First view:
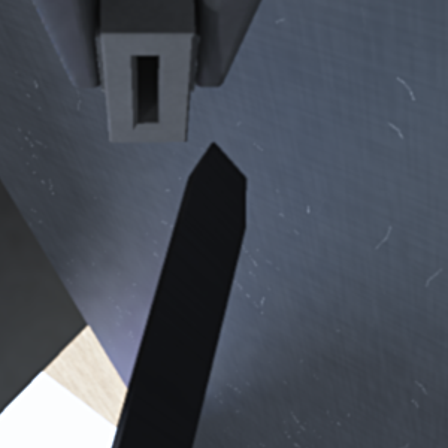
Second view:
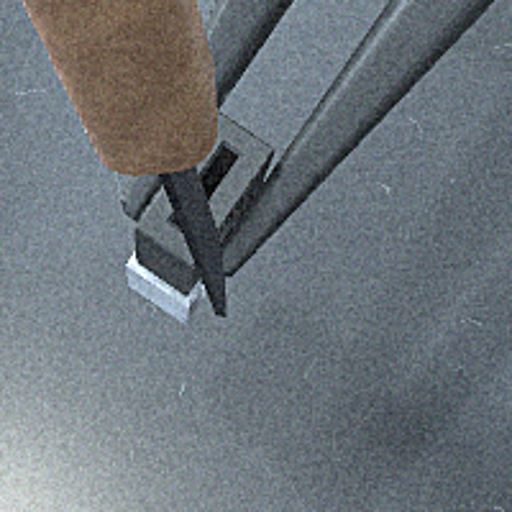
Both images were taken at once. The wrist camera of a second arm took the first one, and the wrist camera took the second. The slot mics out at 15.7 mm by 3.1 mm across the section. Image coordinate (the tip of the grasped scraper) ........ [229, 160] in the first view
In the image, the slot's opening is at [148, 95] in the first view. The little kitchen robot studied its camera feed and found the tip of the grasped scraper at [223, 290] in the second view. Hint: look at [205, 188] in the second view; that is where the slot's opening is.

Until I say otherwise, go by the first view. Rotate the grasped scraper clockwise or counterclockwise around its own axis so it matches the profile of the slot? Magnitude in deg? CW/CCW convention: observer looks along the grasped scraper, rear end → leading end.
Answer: 38.5° clockwise
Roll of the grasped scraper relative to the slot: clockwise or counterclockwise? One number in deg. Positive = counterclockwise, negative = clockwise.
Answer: +38.5
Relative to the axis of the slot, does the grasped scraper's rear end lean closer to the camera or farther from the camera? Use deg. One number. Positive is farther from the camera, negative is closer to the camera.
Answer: -5.3
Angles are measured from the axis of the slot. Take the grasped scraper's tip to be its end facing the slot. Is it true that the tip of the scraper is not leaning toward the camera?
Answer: Yes
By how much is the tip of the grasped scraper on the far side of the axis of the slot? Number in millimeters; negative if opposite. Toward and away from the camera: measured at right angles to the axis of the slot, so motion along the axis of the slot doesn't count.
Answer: +13
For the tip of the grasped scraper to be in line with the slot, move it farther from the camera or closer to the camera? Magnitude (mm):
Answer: 13 mm closer
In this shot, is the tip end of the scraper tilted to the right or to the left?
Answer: It's tilted to the right.
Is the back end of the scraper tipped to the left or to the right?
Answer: left
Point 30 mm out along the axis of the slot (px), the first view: [149, 293]
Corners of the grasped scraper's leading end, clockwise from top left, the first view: [211, 142], [214, 141], [246, 177], [243, 178]
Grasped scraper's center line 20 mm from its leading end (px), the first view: [199, 272]
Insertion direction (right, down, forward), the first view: [-0.01, -0.93, 0.37]
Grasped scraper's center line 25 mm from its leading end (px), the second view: [202, 235]
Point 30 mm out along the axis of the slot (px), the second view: [212, 147]
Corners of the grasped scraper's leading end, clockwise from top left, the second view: [219, 264], [223, 264], [227, 316], [223, 317]
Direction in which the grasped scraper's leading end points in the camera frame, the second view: [0.18, 0.30, 0.94]
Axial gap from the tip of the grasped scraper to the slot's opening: 3 mm
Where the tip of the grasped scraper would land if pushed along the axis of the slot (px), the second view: [222, 292]
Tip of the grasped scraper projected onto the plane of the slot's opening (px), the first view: [228, 145]
